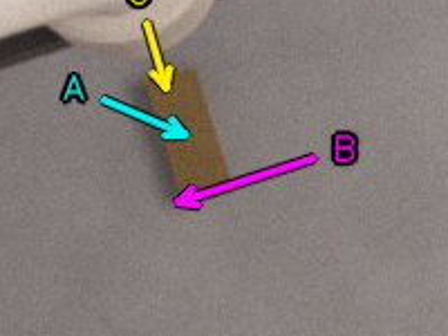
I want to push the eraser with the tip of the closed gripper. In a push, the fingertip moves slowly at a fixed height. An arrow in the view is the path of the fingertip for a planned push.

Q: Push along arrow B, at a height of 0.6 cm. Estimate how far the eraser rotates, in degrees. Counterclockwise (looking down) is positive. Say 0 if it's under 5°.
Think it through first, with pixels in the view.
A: The push goes from (313, 158) to (178, 202).
In the view, it goes mostly left.
The center of mass is at (190, 137).
The push's line passes below the center of mass.
Pushing left, below the center of mass, turns it clockwise.
Answer: -43
